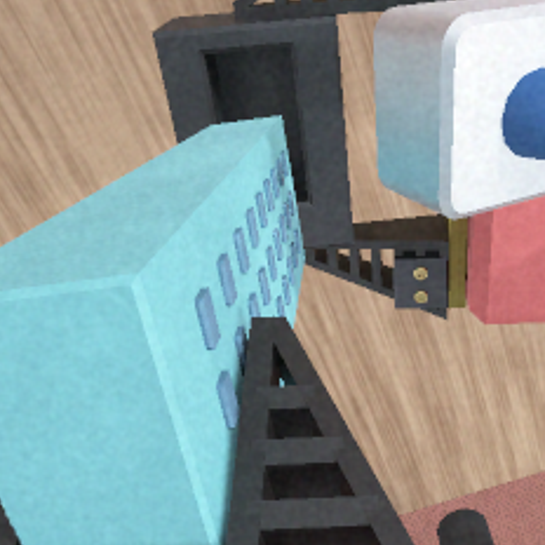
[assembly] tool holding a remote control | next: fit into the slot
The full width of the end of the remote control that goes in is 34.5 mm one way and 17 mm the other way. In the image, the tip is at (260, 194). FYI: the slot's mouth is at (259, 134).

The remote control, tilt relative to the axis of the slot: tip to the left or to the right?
Right

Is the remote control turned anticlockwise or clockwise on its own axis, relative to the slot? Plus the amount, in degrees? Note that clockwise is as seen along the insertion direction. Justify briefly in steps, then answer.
Across its tip, its midline runs from (229, 198) to (291, 190)
Matched to the slot, that would run from (229, 196) to (292, 191)
So it's rolled about 3° anticlockwise
=> Anticlockwise, 3°

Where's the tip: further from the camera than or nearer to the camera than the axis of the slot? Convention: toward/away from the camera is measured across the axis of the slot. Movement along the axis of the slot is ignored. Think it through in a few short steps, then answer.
Tip at (260, 194), slot at (259, 134)
Gap along the axis ≈ 23.0 mm
Pushed straight in, it lands at (265, 167)
Its miss has a component of 30.2 px further from the camera
Scale that way ≈ 3.71 px/mm
Offset = 30.2 / 3.71 = 8.1 mm
=> Further

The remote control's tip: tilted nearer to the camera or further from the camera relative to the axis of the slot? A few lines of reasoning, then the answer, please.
Tip at (260, 194)
50 mm back along its center line: (232, 246)
If it were straight, that would be at (244, 280)
The difference has a component of 28.7 px nearer to the camera
At about 4.92 px/mm, that's 28.7 / 4.92 = 5.8 mm
Its back end leans asin(5.8 / 50) = 7° that way, so its tip points further from the camera
=> Further

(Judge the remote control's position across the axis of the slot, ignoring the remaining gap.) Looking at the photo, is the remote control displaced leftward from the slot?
No

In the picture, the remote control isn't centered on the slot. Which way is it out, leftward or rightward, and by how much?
Rightward, 3.5 mm

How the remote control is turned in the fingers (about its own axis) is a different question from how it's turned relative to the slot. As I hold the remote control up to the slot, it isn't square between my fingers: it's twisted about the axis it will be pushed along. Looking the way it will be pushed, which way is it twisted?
Counterclockwise

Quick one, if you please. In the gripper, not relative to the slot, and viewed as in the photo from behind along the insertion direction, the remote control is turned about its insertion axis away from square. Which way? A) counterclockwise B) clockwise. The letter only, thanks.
A
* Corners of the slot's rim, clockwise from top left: (203, 55), (290, 47), (308, 202), (232, 209)
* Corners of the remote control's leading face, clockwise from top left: (214, 127), (279, 118), (302, 255), (243, 263)
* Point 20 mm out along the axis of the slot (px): (254, 154)
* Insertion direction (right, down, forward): [-0.06, -0.60, 0.80]
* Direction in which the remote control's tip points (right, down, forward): [-0.02, -0.49, 0.87]
